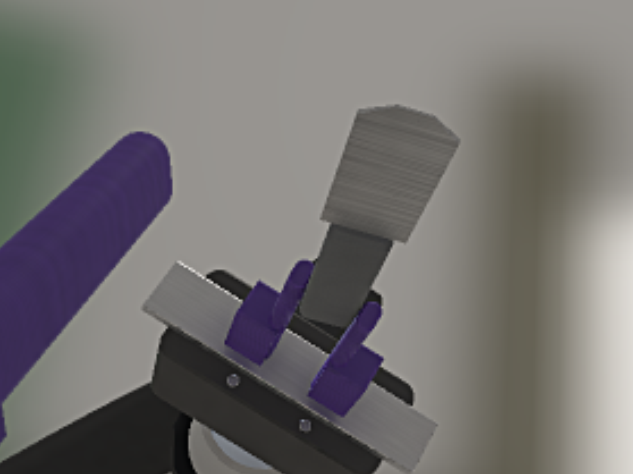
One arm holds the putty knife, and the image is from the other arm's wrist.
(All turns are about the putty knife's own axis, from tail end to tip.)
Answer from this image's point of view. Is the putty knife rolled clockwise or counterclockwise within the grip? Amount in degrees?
Counterclockwise, 17 deg

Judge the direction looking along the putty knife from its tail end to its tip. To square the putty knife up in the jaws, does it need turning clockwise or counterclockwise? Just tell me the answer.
Counterclockwise

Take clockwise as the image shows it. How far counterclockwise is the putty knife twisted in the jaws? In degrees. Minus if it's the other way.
17
